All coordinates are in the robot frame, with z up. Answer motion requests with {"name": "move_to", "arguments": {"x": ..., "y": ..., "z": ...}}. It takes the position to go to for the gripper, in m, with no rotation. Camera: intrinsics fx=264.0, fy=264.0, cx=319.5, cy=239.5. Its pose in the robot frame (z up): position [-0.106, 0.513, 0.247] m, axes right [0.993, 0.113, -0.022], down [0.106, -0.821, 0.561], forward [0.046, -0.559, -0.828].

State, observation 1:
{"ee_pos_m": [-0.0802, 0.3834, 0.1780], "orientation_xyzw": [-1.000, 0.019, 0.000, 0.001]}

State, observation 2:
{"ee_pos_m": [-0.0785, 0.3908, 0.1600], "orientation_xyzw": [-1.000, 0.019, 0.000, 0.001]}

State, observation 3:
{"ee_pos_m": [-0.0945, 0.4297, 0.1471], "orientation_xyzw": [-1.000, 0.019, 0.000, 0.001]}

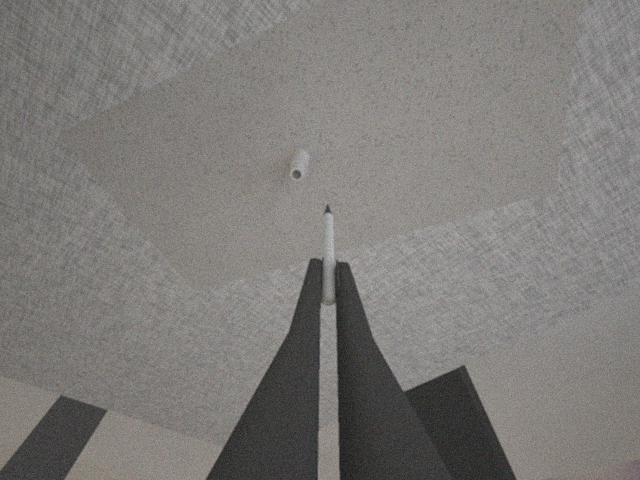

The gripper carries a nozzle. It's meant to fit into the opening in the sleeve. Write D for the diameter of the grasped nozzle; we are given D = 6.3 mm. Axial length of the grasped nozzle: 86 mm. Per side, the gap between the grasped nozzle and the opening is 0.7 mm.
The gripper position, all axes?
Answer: [-0.0945, 0.4297, 0.1471]
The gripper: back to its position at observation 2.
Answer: {"name": "move_to", "arguments": {"x": -0.0785, "y": 0.3908, "z": 0.1600}}
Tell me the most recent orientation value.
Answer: [-1.000, 0.019, 0.000, 0.001]
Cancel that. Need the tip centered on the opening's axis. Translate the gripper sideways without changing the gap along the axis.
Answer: {"name": "move_to", "arguments": {"x": -0.1199, "y": 0.4336, "z": 0.1471}}
